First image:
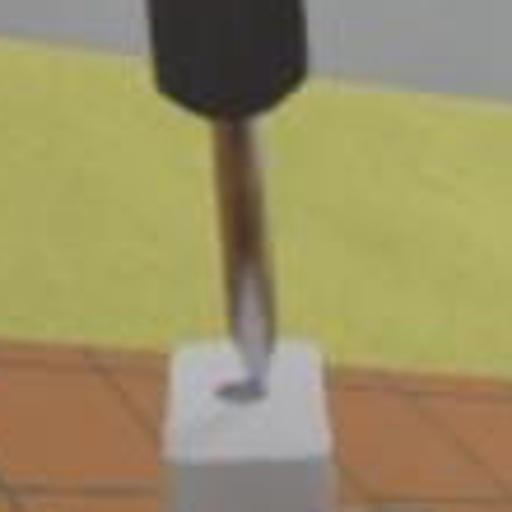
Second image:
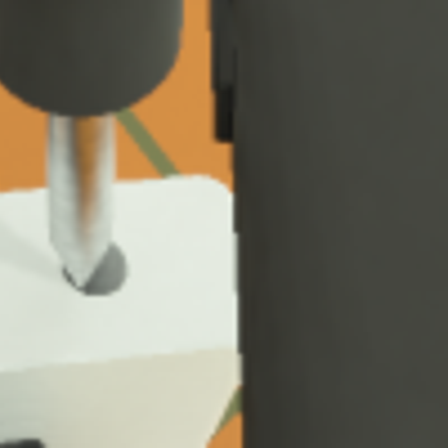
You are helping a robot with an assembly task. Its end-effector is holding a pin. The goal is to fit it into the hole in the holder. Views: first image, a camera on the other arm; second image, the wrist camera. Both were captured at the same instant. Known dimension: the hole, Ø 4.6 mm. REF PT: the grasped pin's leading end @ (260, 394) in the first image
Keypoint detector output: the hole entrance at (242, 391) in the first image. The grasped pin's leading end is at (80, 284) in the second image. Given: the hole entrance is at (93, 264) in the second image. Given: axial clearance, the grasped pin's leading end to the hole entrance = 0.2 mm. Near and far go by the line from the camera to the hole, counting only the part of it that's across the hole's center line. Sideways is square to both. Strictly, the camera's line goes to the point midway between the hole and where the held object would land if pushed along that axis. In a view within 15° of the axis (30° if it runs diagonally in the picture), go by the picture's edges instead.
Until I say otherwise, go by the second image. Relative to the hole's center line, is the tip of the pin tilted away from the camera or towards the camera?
Away
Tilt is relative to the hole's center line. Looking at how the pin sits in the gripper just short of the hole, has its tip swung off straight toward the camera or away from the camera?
Its tip has swung 5° away from the camera.
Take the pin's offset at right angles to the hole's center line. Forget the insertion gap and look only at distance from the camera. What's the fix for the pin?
Move it away from the camera.
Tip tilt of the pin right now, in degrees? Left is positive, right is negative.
-12°
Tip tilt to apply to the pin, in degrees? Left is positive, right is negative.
+12°
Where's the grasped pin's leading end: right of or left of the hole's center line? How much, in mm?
0.3 mm left
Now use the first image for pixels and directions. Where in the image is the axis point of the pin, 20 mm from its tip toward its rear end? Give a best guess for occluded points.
(240, 167)
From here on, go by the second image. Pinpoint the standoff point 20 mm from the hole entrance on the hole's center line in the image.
(169, 92)
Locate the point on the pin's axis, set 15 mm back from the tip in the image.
(80, 154)
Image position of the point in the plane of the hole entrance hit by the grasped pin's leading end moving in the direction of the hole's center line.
(79, 285)
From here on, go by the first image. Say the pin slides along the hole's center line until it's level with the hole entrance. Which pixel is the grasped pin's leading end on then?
(260, 397)
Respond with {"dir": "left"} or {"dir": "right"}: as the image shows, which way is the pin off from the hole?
{"dir": "right"}
